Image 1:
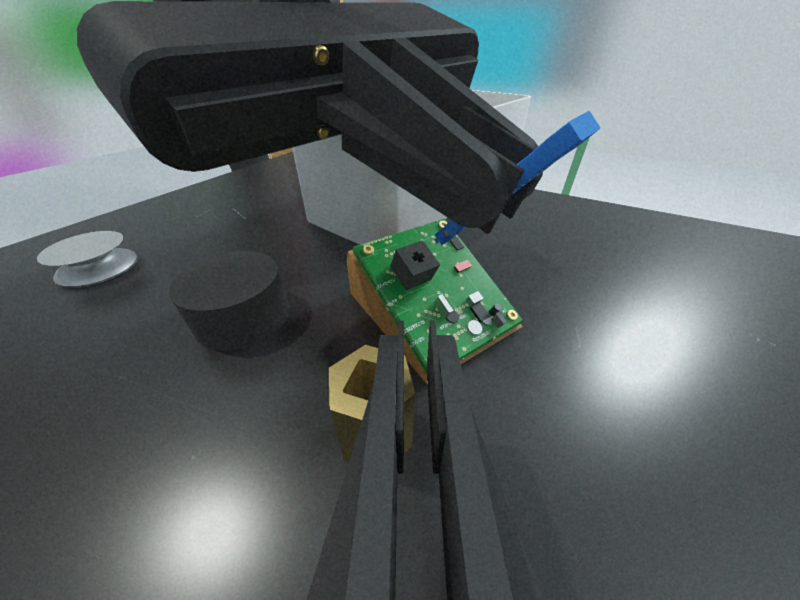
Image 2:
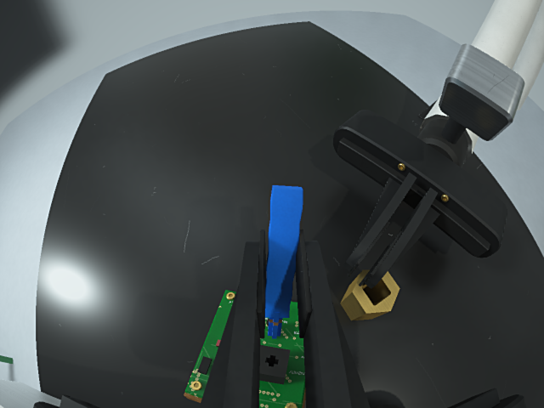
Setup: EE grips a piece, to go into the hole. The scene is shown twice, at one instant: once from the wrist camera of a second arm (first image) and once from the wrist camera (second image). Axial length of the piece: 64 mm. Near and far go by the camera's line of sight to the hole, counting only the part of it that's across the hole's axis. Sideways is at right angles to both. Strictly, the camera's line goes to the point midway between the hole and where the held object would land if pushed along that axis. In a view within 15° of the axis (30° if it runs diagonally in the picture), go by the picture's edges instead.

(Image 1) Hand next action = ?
Swing the piece's tail end 15° left and 10° to the far side, pivoting on its tip. Twist it 11° clockwise, as seen from its tail end. Move the piece 5 mm left and 3 mm to the far side. Then push it straight in.
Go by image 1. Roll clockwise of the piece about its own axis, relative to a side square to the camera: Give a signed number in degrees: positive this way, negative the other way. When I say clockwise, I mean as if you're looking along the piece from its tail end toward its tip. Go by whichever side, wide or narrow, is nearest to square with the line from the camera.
4
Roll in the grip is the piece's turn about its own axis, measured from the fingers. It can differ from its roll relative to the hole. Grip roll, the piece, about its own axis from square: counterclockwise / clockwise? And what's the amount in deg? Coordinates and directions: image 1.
1° counterclockwise
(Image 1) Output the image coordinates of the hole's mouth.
[418, 257]
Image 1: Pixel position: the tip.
[439, 239]
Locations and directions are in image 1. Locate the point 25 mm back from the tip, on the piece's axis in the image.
[476, 210]
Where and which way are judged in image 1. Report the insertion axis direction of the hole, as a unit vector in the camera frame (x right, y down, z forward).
[-0.24, 0.50, 0.83]
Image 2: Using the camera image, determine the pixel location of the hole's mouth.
[271, 360]
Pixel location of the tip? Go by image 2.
[274, 334]
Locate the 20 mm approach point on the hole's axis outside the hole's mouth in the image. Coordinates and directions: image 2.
[272, 345]
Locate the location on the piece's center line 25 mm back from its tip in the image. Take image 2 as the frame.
[278, 289]
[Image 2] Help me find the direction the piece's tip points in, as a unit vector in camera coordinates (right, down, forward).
[-0.06, 0.96, 0.27]
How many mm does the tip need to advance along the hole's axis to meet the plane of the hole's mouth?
19 mm
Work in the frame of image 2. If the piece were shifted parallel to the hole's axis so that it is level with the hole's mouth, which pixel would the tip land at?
[273, 350]
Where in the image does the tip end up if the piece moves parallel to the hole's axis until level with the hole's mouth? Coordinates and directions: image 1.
[425, 266]
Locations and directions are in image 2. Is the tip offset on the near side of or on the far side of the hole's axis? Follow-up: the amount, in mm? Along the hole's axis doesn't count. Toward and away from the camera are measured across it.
6 mm to the far side
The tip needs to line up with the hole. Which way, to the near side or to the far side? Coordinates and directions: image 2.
Near side
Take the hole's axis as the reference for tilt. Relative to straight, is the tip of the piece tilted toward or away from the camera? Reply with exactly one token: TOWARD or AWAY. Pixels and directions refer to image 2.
TOWARD
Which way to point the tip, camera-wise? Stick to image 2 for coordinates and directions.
Away from the camera.
